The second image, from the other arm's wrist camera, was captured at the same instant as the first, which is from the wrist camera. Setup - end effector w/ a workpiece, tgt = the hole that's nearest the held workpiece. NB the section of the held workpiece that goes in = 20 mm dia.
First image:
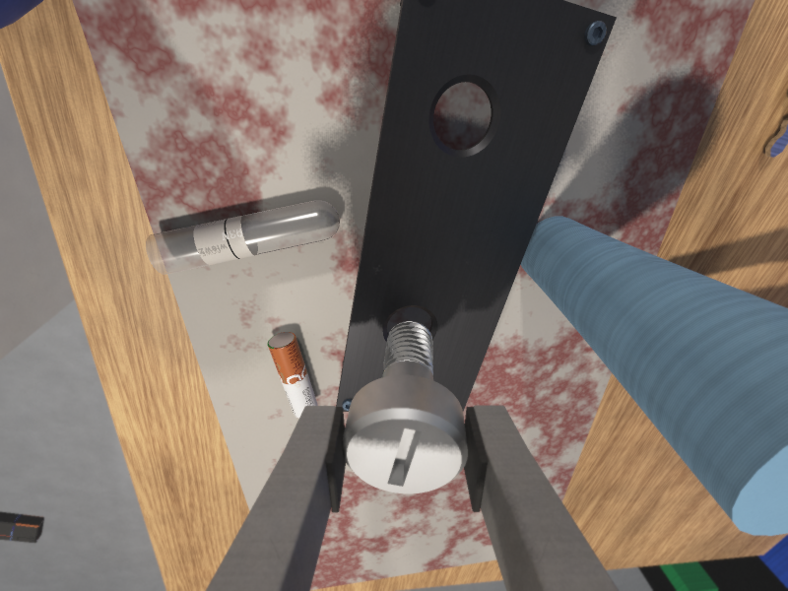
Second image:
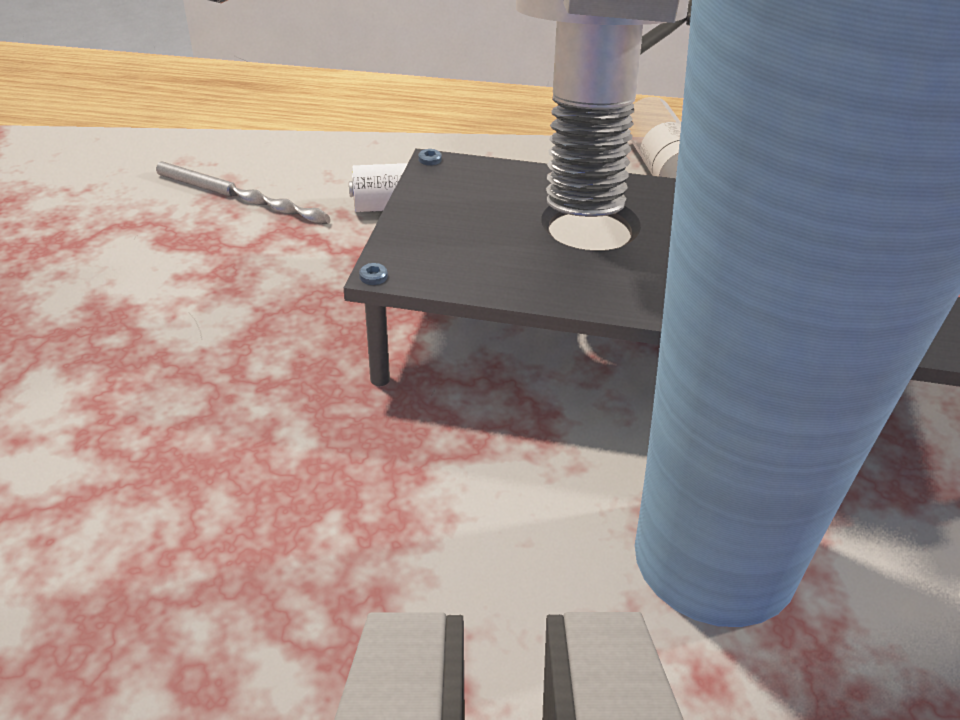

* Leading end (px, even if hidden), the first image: [409, 338]
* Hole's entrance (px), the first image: [410, 329]
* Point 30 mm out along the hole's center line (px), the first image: [424, 373]
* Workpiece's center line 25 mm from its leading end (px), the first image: [407, 377]
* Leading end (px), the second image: [585, 204]
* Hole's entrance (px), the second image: [590, 222]
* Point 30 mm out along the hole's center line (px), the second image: [604, 110]
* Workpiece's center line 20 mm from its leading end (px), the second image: [591, 123]
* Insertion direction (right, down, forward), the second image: [-0.02, 0.75, 0.66]
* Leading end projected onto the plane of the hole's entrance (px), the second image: [583, 219]
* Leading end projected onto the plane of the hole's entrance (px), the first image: [408, 332]

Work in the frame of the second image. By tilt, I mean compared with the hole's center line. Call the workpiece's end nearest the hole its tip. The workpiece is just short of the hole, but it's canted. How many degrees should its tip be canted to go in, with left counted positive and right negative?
+2°

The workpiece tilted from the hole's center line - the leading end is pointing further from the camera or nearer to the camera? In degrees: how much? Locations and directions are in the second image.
12° nearer

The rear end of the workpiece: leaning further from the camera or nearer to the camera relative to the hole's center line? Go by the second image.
Further

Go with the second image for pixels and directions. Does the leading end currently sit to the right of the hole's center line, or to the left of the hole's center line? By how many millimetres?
1.9 mm left

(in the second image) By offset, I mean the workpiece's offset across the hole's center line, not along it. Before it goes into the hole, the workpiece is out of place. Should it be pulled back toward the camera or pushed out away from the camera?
Pulled back

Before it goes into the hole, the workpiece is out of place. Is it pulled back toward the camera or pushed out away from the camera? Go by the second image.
Pushed out

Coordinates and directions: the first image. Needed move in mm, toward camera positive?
1.4 mm

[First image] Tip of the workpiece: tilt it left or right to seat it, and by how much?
Left by 12°

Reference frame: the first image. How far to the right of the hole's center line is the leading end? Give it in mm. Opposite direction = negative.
-1.5
